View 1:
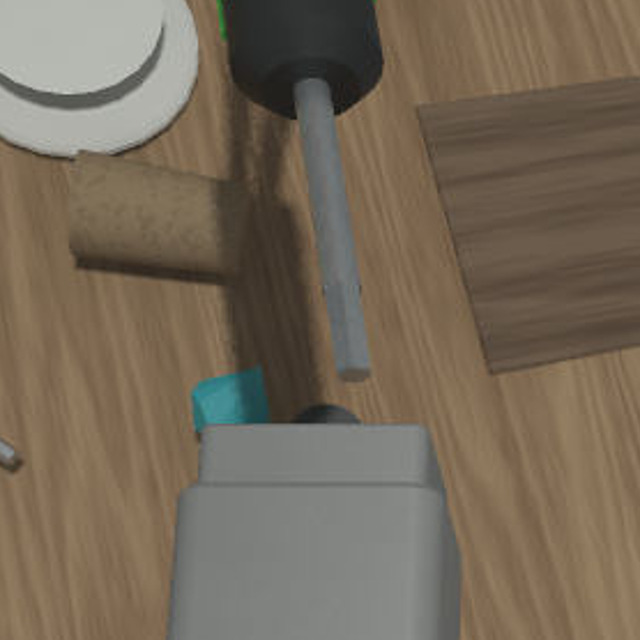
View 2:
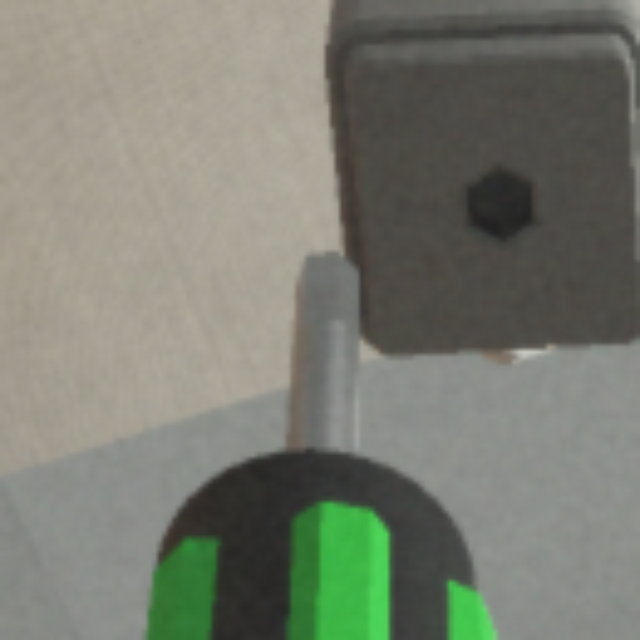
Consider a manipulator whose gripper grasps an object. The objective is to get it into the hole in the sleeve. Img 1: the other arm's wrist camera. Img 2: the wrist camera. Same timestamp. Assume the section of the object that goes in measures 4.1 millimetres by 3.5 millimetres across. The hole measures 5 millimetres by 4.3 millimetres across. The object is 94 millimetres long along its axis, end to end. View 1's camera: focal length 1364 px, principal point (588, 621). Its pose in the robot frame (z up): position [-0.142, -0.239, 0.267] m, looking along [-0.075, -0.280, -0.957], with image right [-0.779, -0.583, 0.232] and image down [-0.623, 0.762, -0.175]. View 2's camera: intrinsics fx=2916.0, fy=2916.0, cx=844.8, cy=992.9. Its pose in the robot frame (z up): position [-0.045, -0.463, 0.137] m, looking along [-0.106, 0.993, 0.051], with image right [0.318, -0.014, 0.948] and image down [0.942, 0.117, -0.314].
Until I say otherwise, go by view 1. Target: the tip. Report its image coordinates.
(354, 375)
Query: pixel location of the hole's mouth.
(332, 461)
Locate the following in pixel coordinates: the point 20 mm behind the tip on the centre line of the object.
(329, 208)
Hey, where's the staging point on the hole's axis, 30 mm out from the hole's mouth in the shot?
(347, 178)
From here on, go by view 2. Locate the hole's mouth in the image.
(500, 207)
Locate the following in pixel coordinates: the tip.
(328, 276)
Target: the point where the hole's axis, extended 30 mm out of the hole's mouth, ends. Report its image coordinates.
(513, 331)
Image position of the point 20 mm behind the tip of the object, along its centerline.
(322, 428)
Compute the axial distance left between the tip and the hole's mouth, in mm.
14
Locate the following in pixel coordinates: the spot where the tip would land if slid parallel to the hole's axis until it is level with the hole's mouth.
(333, 222)
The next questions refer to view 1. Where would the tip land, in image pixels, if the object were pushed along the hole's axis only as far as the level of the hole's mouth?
(348, 502)
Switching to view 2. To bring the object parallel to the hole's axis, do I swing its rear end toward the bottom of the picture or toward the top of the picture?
Up
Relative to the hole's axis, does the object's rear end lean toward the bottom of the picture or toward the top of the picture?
Down
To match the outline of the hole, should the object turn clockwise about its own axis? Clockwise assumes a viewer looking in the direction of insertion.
No
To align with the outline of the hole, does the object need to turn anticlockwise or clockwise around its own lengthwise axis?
Anticlockwise
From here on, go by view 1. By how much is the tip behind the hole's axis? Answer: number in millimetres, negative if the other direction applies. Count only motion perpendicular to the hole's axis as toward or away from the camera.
11
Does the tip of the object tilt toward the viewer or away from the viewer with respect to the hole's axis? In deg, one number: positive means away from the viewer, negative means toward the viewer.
-3
